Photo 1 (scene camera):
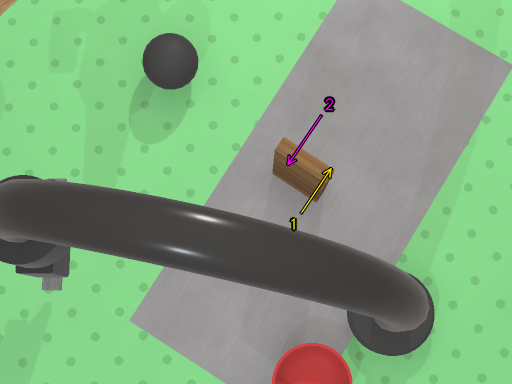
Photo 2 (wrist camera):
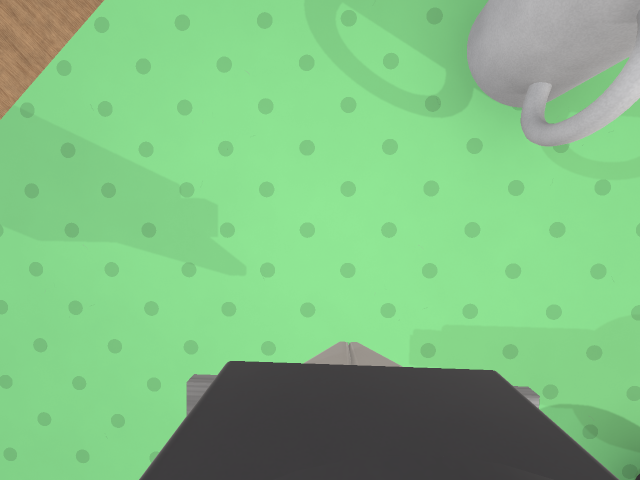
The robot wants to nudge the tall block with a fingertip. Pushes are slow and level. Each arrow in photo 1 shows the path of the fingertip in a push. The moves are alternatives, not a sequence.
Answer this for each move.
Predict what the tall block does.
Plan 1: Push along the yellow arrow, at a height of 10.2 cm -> It starts to tip over.
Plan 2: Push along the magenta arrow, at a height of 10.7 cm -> It starts to tip over.
